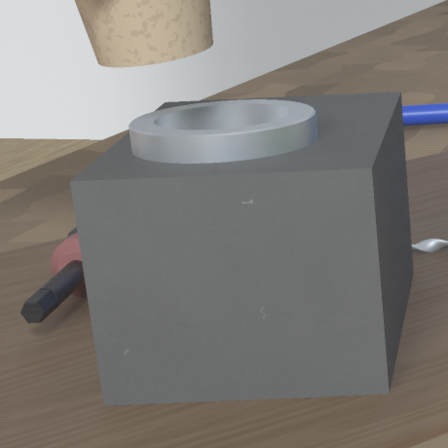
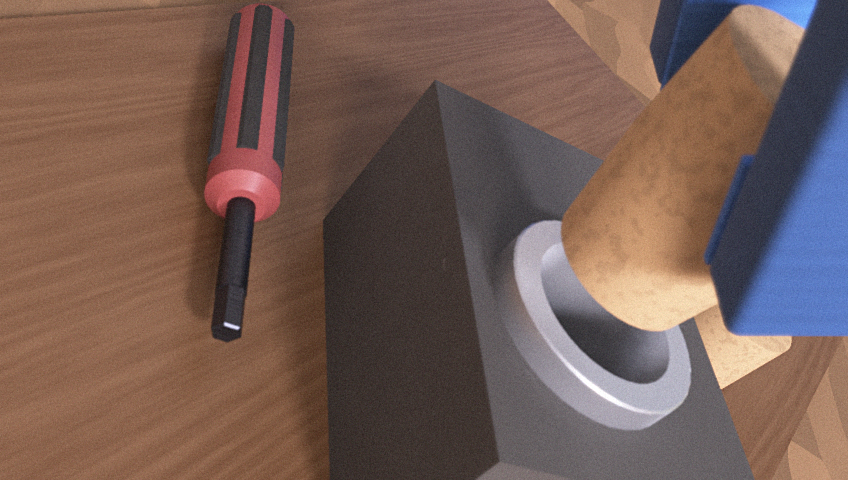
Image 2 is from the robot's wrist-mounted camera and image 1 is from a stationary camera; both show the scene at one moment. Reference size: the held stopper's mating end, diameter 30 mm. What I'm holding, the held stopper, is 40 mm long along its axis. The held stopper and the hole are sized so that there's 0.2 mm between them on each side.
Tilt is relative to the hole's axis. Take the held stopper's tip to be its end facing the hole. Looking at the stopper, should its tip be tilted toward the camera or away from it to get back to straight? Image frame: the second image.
toward
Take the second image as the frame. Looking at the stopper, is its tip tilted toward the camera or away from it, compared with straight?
away
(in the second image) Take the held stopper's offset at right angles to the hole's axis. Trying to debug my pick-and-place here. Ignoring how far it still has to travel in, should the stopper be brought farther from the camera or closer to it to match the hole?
Farther
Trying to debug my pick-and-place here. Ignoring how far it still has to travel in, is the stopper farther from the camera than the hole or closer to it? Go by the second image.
Closer
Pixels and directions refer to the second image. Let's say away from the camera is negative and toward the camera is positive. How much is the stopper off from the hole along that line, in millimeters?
+12 mm
